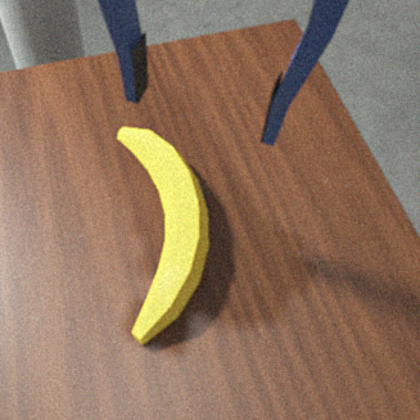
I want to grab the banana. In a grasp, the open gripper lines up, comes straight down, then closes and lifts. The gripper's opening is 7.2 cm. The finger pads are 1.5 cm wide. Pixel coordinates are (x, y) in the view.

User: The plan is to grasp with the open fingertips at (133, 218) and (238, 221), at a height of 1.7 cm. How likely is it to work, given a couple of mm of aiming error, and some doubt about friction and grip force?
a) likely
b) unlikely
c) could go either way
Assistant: c
